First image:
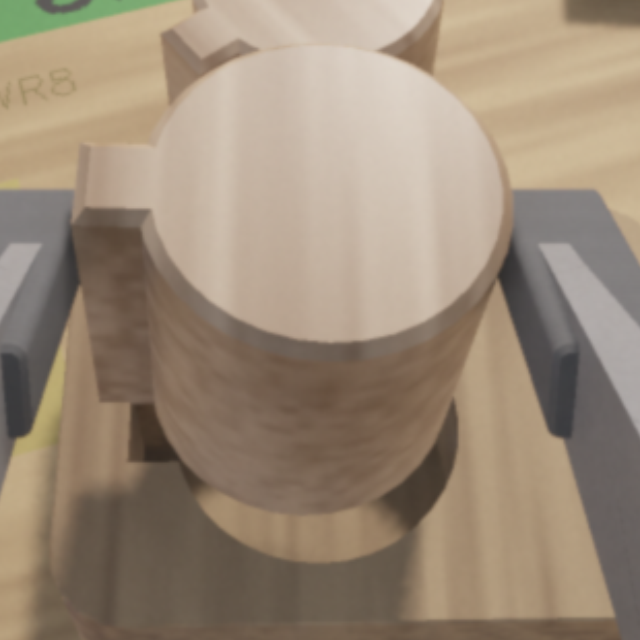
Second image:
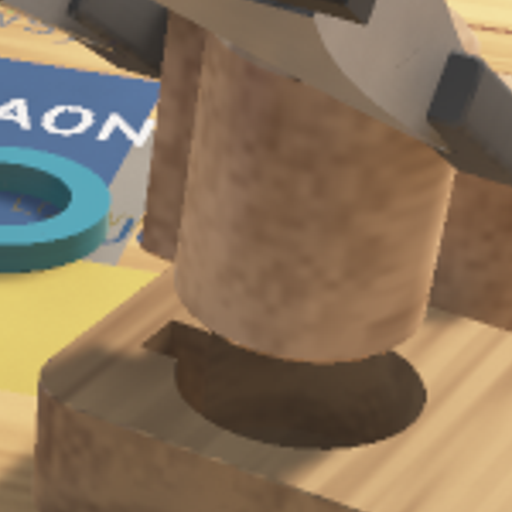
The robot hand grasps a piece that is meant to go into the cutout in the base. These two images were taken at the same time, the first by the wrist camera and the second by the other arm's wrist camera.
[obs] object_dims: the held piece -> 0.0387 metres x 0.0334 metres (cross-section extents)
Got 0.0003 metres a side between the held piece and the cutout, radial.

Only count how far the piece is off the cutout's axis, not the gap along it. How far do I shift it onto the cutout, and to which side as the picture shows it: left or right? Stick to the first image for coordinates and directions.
2.0 mm to the right
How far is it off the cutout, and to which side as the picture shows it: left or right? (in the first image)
2.0 mm to the left
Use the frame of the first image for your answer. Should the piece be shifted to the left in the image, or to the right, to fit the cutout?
It should be shifted to the right.
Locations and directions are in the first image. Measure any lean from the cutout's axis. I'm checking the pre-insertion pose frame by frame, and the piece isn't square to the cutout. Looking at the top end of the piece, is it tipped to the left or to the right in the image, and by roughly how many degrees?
To the right, about 3°
